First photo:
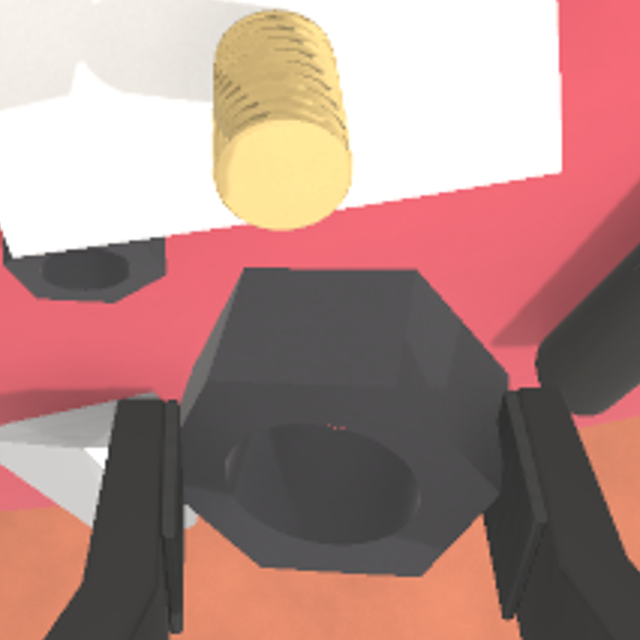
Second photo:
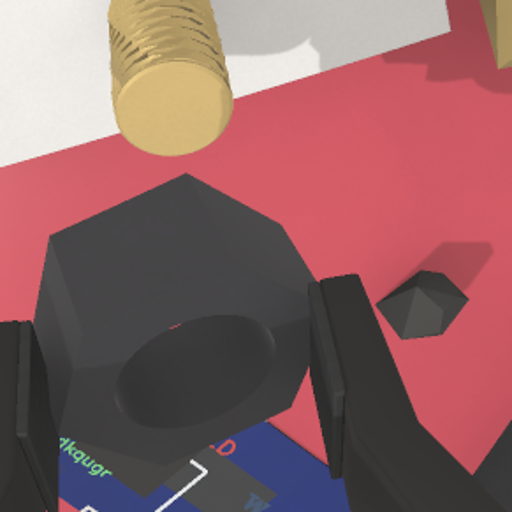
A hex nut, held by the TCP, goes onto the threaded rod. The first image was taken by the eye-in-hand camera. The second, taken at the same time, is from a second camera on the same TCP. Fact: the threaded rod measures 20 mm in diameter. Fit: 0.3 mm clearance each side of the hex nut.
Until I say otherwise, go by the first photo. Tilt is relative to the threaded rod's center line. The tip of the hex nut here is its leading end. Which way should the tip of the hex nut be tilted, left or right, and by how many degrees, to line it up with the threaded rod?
Left, 14 degrees
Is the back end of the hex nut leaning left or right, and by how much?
Left, 14°
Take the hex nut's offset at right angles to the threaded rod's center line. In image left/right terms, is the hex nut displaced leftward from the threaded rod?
No
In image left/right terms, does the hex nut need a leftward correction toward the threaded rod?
Yes
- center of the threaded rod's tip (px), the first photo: [283, 179]
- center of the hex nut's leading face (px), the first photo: [347, 371]
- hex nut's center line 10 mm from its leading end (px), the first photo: [332, 437]
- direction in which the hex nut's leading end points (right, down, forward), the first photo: [0.23, -0.54, 0.81]
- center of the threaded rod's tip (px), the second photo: [174, 112]
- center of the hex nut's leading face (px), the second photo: [155, 282]
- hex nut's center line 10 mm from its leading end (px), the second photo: [178, 334]
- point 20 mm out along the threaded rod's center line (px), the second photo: [185, 195]
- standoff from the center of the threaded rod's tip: 36 mm
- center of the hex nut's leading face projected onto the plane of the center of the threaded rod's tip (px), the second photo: [140, 117]
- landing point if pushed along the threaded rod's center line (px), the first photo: [323, 178]
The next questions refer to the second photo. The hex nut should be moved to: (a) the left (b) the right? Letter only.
b
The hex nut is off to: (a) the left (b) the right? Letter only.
a
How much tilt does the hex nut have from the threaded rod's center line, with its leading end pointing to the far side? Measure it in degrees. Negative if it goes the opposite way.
1
